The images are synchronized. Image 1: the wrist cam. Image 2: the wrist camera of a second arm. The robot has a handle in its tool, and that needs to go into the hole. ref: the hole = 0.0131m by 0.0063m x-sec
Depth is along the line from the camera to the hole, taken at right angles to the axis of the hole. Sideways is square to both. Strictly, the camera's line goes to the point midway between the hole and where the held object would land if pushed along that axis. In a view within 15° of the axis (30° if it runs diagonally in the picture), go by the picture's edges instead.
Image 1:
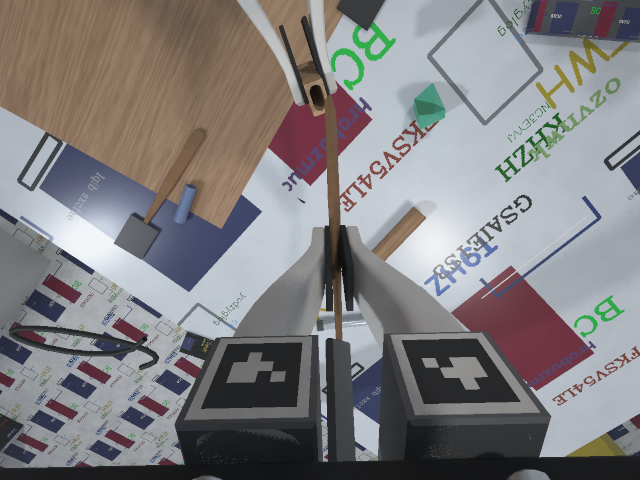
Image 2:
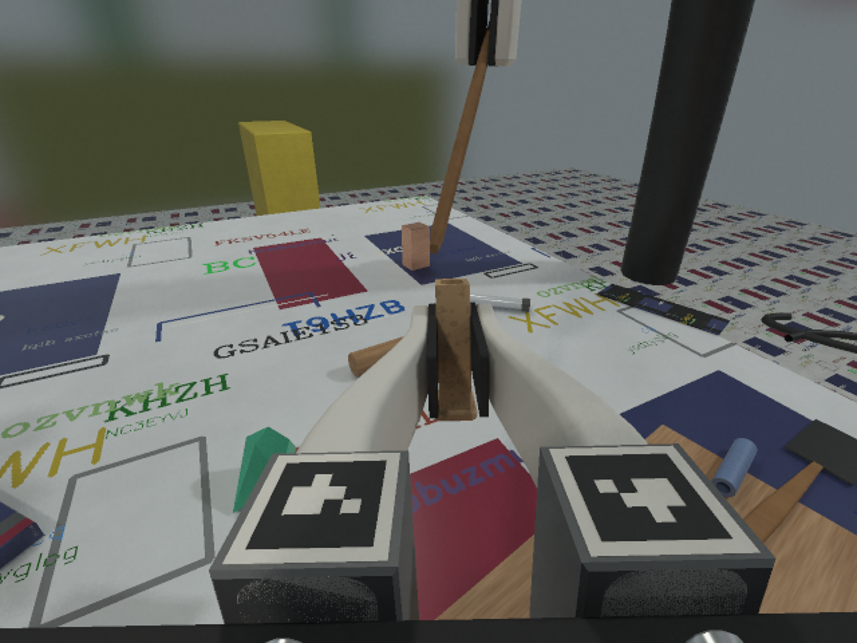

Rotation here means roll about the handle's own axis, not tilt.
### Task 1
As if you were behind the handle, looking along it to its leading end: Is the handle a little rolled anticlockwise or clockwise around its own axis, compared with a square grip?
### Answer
Anticlockwise

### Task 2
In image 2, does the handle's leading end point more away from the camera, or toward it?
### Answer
Toward

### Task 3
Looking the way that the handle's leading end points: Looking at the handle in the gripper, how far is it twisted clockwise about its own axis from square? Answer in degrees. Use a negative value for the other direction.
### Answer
-14

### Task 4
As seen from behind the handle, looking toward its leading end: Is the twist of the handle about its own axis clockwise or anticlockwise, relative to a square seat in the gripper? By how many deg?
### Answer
Anticlockwise, 14 degrees

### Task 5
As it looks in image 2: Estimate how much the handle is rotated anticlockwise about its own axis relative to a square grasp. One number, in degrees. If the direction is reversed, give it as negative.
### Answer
-14
